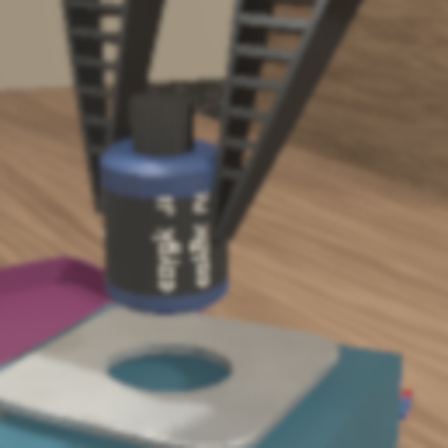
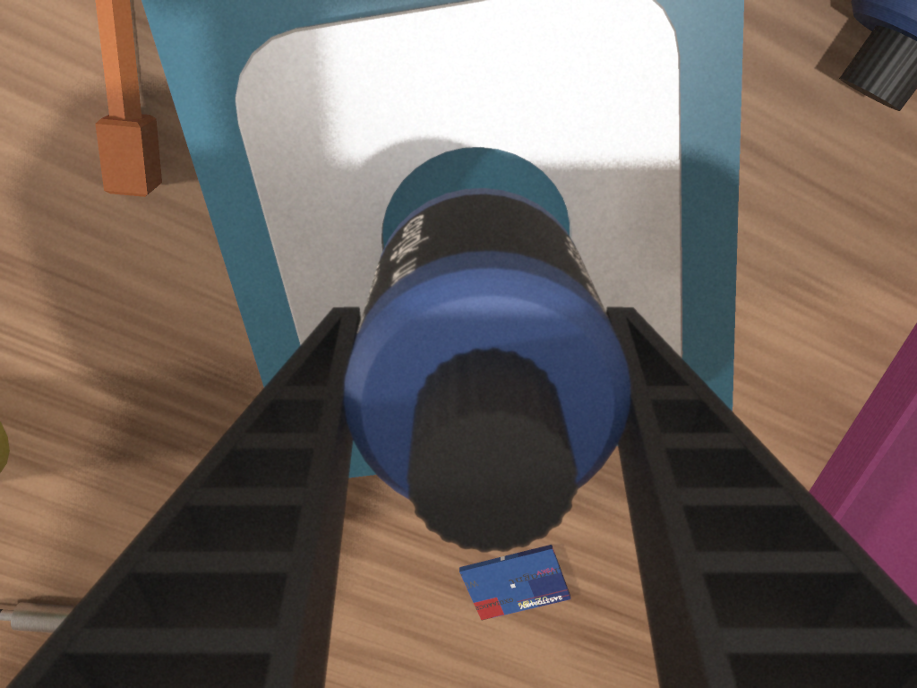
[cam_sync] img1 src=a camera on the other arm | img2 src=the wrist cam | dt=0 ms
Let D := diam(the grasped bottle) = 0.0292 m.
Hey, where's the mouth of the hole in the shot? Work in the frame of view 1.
(168, 367)

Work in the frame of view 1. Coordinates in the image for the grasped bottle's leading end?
(167, 295)

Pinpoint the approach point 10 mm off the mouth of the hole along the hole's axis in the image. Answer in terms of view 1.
(168, 328)

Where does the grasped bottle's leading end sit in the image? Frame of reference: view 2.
(479, 286)

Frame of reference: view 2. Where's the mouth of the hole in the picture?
(476, 242)

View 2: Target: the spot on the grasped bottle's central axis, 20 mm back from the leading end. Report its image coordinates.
(483, 346)

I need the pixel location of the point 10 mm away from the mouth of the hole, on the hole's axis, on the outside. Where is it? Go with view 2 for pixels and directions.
(477, 265)

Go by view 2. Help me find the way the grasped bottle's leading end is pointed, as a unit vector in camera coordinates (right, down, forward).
[0.00, -0.42, 0.91]

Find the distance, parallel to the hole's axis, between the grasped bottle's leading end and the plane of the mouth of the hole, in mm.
18.7 mm

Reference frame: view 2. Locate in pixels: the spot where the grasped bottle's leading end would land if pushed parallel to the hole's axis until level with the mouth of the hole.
(476, 240)

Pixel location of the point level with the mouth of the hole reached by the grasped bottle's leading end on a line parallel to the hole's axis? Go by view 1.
(167, 367)

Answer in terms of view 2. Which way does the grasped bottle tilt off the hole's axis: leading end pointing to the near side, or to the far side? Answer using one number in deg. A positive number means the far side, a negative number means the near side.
3

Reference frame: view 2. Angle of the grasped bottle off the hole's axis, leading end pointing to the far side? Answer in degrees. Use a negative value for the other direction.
3

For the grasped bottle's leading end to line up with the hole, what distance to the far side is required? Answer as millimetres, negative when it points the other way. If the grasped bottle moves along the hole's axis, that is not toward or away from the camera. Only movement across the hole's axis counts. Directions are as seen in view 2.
0.4
